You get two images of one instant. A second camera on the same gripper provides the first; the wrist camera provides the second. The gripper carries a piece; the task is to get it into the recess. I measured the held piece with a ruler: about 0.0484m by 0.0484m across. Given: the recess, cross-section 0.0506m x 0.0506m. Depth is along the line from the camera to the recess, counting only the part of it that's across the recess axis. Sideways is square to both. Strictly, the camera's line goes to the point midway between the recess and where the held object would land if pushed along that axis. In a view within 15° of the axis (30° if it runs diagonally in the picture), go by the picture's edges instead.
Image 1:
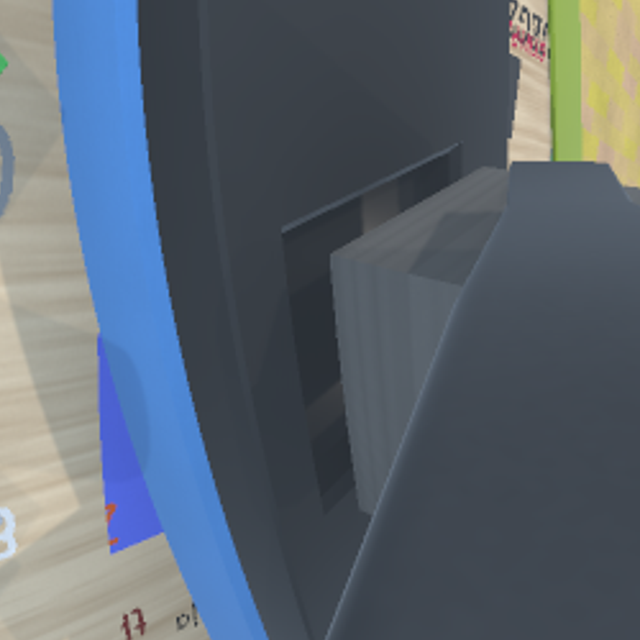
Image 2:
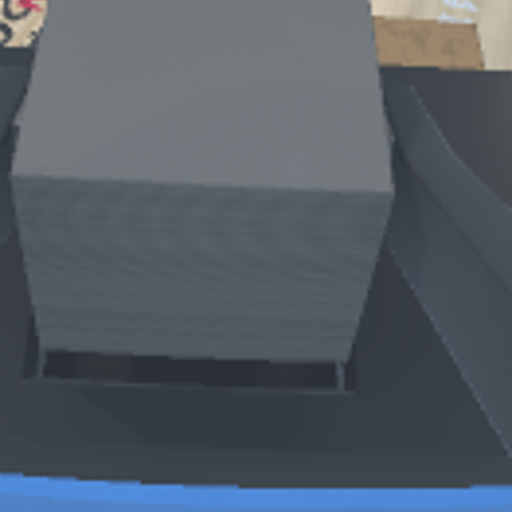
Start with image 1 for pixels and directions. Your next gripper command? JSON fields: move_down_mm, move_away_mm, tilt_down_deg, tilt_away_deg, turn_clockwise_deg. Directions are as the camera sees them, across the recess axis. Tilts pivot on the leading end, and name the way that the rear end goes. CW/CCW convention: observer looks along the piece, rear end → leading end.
{"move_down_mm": -0.7, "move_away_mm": 0.2, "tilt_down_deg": 0, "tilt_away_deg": 0, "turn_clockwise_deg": 0}
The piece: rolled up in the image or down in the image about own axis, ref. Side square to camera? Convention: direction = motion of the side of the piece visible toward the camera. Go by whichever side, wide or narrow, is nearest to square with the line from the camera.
down
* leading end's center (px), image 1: (422, 329)
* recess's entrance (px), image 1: (395, 318)
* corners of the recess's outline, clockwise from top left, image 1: (291, 236), (457, 152), (460, 366), (329, 501)
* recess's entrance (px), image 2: (195, 254)
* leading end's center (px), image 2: (198, 236)
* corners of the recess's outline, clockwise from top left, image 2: (69, 141), (330, 153), (345, 383), (34, 370)
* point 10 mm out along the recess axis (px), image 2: (196, 219)
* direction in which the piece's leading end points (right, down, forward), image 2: [-0.07, 0.70, 0.71]
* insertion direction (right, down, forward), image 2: [-0.06, 0.71, 0.70]
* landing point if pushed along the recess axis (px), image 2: (197, 256)
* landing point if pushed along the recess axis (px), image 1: (393, 322)
